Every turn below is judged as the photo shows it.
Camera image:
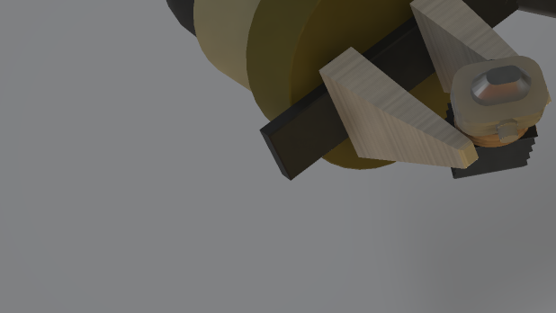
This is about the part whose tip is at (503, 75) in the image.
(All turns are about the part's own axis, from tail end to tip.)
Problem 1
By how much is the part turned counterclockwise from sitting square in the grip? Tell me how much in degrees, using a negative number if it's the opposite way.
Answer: -29
